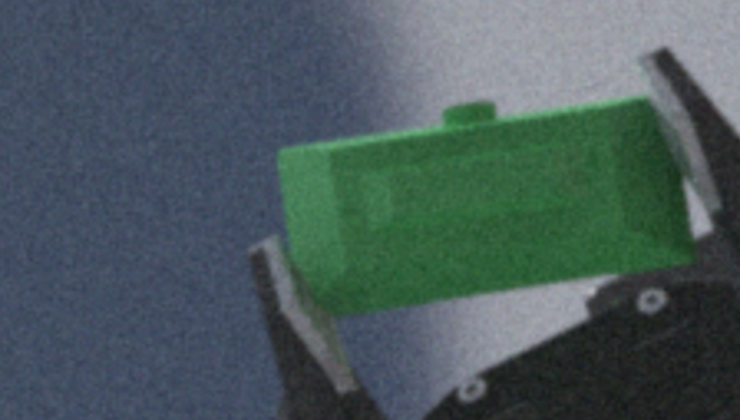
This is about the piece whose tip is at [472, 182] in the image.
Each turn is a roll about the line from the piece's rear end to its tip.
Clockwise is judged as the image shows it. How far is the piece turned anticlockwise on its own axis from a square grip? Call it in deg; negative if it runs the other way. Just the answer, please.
-17.5
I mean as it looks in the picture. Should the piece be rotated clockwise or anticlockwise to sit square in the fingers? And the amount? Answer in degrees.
17.5° anticlockwise
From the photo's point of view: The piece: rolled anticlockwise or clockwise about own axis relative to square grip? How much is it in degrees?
17.5° clockwise
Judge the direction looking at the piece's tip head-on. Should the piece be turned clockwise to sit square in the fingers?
No
